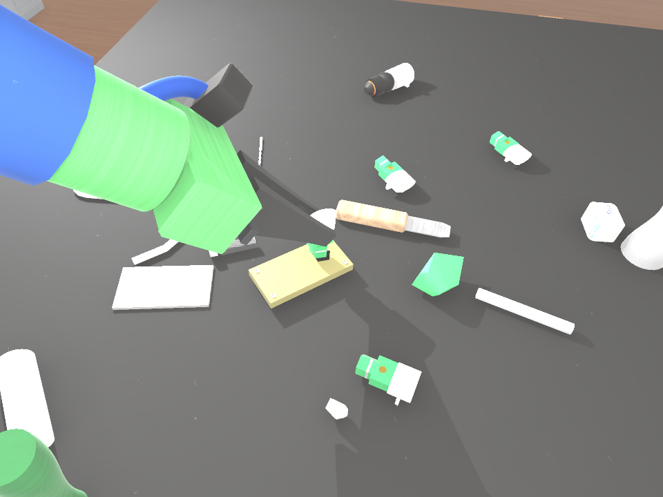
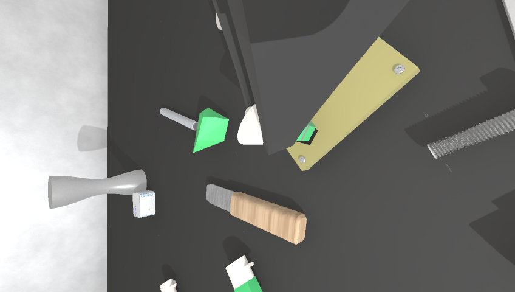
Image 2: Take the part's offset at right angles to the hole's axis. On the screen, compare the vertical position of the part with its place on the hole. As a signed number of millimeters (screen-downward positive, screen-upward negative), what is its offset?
-2.3 mm
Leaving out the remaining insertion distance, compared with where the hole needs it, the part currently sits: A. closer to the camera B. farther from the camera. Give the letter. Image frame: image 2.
A
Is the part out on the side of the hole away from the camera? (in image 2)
No
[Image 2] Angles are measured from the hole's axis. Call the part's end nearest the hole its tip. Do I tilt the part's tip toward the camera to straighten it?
No.
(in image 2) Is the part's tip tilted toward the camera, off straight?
Yes.
